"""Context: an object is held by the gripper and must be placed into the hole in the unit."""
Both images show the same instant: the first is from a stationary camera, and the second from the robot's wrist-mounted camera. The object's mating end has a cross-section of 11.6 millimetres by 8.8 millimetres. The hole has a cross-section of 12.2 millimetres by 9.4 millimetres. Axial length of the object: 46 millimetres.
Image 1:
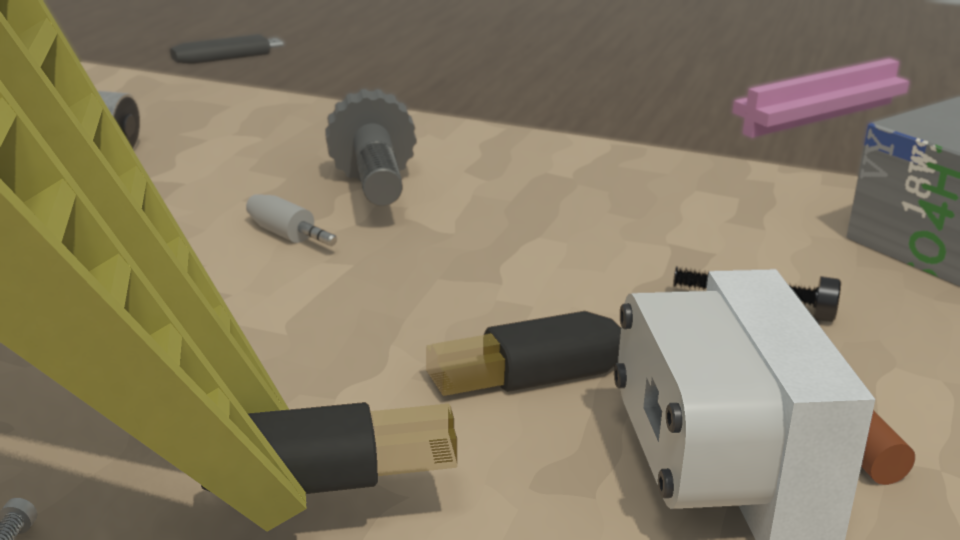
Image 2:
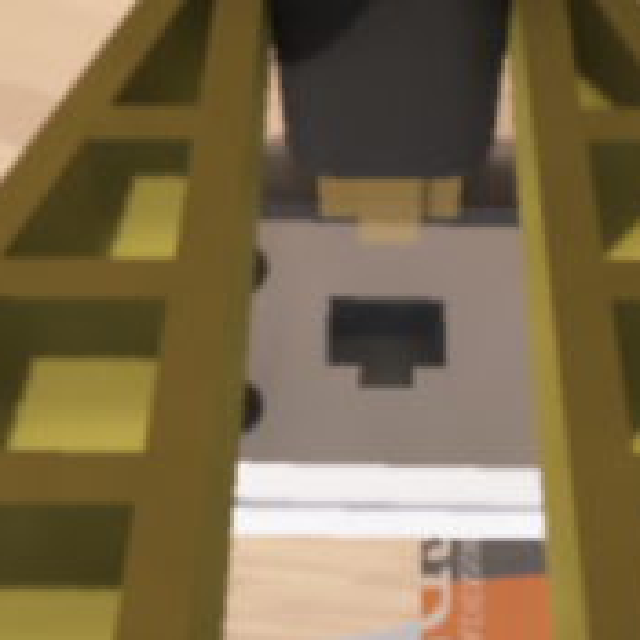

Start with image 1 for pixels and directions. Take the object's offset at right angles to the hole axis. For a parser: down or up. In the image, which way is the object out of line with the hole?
down
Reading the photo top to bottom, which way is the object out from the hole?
Toward the bottom
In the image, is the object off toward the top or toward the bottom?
Bottom
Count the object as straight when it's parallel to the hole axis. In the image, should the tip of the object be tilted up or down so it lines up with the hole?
down
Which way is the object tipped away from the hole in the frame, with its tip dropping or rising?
rising
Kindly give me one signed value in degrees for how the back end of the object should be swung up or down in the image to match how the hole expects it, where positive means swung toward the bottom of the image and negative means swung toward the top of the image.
-3°
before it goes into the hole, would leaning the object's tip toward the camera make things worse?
no
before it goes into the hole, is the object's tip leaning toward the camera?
no
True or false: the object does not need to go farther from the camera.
False
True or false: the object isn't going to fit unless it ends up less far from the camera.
False
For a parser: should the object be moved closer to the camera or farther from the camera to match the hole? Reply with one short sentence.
It should be moved farther from the camera.
